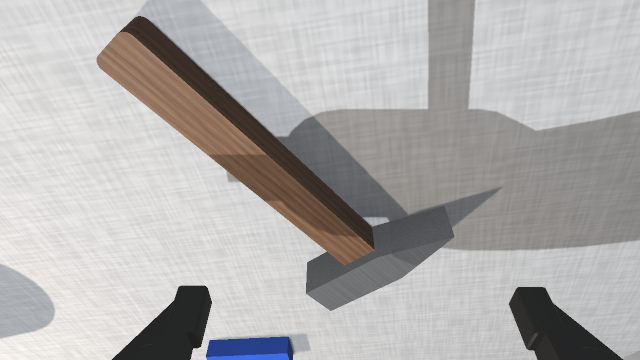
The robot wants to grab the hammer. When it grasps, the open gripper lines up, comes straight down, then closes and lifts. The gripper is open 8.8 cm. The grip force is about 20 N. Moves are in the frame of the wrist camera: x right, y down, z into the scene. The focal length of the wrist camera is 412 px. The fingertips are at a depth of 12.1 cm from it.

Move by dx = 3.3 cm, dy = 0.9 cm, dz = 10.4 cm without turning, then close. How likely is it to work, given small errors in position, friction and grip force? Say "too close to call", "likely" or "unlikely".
too close to call

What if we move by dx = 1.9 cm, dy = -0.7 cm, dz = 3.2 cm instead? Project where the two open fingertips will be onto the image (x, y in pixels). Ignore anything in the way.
(283, 252) and (522, 253)

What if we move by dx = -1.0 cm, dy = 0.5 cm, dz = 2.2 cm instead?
(198, 291) and (452, 292)

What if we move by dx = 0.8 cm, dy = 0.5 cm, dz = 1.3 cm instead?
(246, 297) and (518, 298)

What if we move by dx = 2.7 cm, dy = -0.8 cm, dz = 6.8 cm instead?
(307, 236) and (500, 237)
